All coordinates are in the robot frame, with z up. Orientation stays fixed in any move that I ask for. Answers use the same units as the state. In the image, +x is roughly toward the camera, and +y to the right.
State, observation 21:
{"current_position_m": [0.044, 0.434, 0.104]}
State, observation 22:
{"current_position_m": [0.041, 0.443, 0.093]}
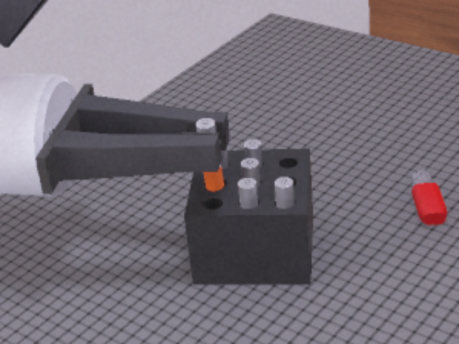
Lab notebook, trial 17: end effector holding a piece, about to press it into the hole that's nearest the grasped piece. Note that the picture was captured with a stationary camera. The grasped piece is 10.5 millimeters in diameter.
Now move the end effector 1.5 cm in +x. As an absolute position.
[0.056, 0.443, 0.093]
